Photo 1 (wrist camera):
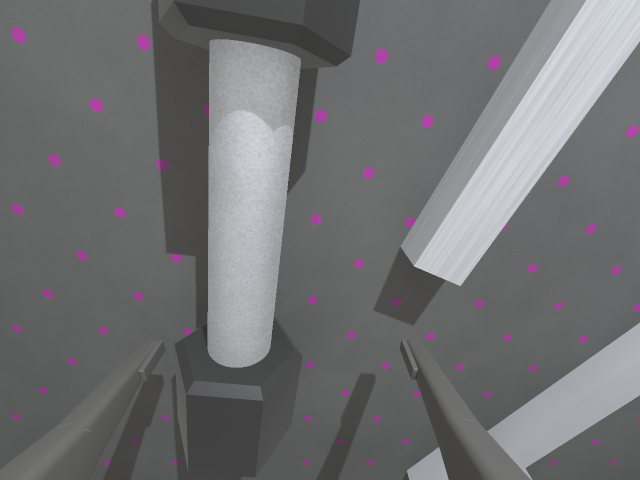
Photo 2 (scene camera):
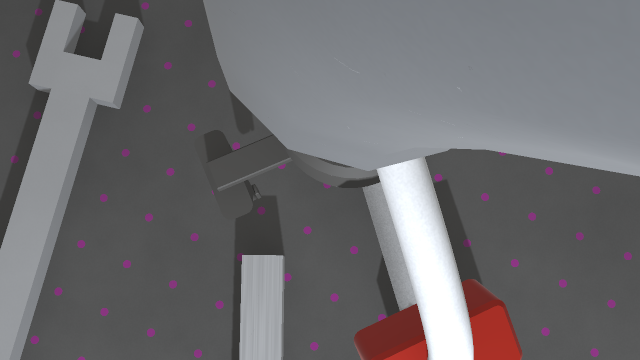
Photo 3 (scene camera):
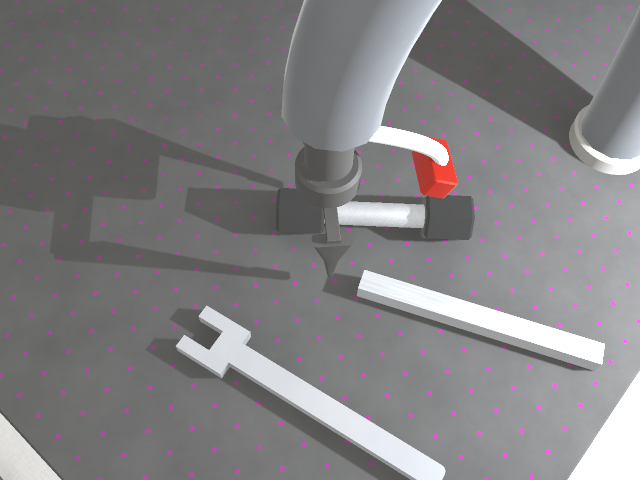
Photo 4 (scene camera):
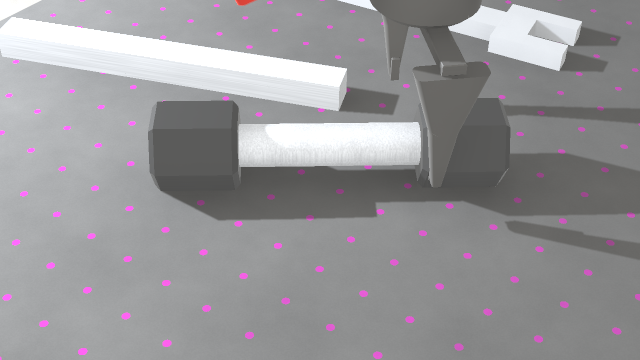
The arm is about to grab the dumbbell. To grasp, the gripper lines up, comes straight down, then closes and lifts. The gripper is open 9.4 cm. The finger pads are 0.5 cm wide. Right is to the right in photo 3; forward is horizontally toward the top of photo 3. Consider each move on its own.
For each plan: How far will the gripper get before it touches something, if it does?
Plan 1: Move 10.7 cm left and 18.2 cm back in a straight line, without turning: About 0.4 cm
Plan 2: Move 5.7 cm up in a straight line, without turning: All the way
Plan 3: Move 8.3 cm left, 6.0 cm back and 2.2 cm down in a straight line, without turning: About 0.7 cm
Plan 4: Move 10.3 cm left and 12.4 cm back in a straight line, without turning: About 0.6 cm
